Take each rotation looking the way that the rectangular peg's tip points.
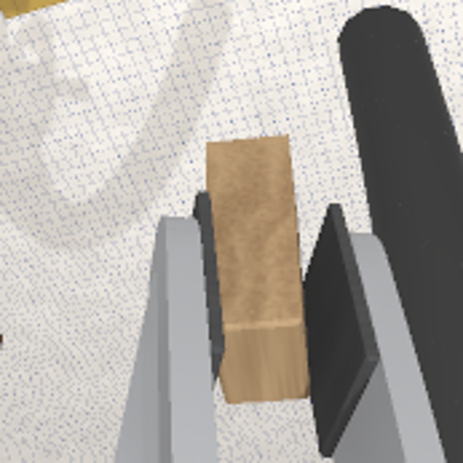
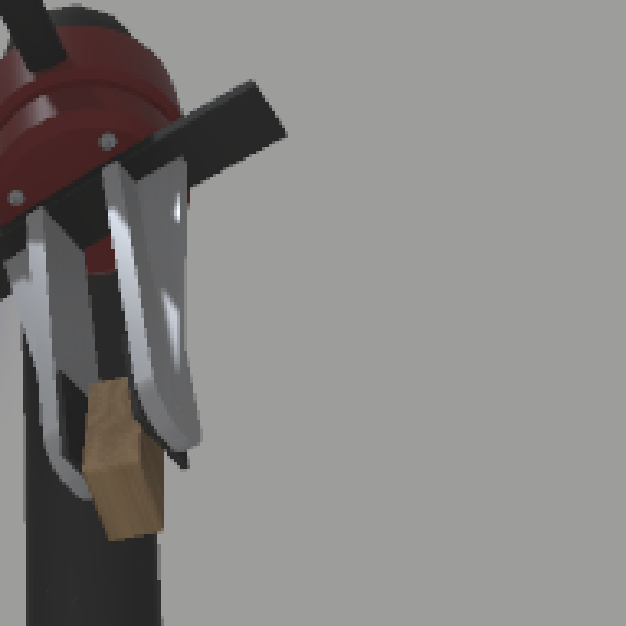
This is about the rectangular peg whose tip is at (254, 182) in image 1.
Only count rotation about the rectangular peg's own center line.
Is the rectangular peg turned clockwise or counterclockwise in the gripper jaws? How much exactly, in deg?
18° counterclockwise
